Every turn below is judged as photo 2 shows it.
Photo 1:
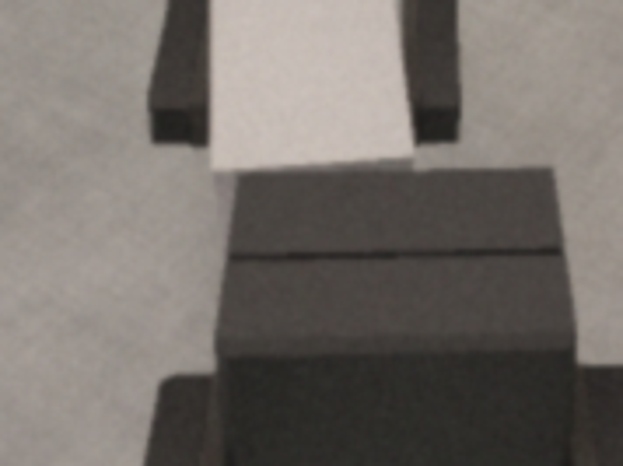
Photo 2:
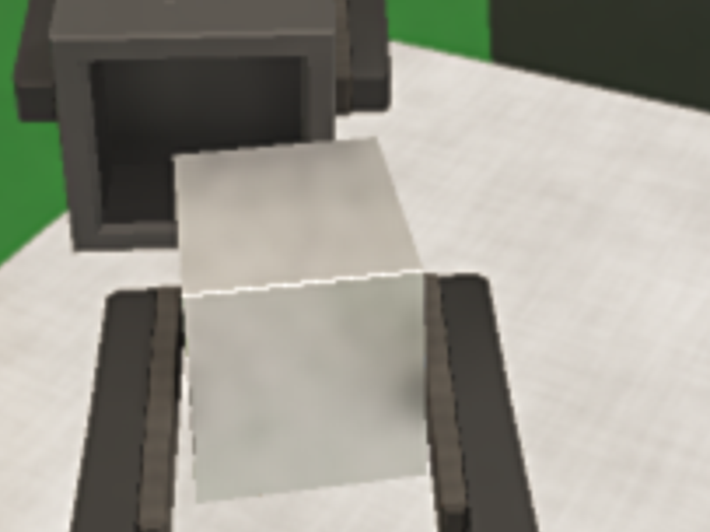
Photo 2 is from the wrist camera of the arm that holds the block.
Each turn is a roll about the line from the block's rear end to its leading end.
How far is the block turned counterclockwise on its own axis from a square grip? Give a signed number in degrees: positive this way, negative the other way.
1

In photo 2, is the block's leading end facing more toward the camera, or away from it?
Away
